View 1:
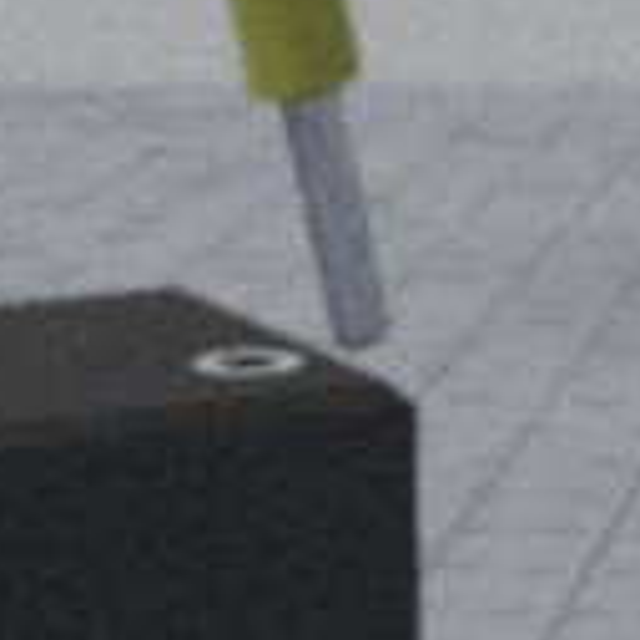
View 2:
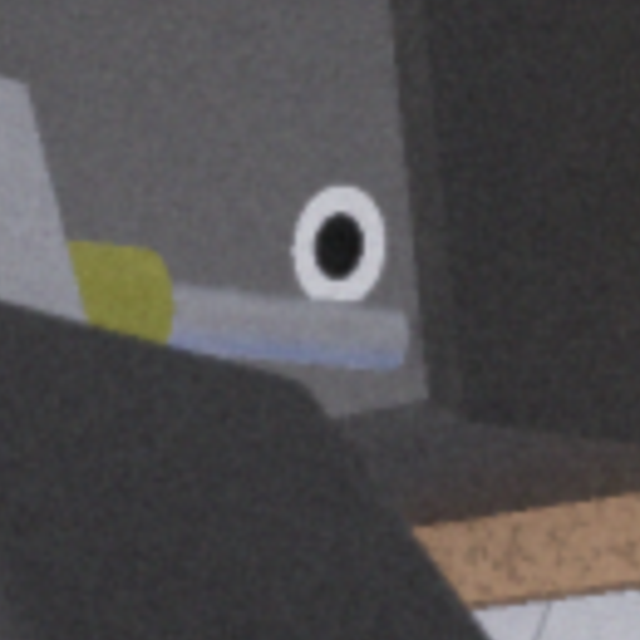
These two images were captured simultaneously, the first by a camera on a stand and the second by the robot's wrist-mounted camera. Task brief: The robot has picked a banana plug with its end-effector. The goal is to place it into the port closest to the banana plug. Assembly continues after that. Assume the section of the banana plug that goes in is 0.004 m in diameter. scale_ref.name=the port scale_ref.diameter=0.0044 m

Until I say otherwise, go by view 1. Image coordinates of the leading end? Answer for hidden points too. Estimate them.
(364, 343)
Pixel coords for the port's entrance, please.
(247, 362)
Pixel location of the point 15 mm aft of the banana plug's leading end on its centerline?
(315, 128)
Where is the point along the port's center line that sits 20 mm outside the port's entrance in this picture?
(240, 70)
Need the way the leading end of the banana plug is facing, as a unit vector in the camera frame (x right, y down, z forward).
[0.23, 0.93, 0.29]
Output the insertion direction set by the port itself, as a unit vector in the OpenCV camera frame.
[0.03, 0.97, 0.25]
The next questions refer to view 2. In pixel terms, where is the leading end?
(396, 338)
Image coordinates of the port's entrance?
(339, 246)
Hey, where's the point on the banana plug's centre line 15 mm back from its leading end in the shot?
(183, 317)
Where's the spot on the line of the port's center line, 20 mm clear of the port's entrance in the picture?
(102, 207)
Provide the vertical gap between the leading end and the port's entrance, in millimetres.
2.0
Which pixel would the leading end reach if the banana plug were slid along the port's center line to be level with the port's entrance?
(419, 342)
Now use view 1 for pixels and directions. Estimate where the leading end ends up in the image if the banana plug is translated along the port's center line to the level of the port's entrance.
(364, 372)
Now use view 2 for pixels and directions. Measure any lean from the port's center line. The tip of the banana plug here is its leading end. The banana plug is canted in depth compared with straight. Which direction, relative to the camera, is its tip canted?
Toward the camera
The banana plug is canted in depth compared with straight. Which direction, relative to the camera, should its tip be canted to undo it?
Away from the camera
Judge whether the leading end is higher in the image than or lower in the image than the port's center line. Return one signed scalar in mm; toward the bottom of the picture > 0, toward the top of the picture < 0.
+5.0
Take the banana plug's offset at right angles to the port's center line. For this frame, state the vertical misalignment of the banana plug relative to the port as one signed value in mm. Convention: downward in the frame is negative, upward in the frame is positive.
-5.0 mm
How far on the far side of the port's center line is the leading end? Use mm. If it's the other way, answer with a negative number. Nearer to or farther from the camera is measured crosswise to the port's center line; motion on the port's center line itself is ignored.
-7.5
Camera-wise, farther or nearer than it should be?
Nearer
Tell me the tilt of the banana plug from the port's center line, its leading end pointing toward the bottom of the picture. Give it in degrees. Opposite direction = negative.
-2
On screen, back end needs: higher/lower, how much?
Higher, 2°
